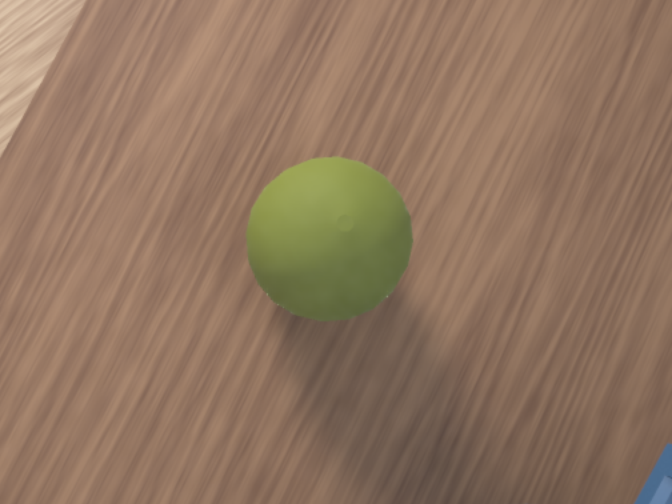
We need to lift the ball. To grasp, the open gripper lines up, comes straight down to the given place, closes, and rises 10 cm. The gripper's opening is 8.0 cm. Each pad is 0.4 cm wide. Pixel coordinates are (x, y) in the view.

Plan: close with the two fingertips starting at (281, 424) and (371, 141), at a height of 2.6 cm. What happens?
It's held firmly, and lifts cleanly.
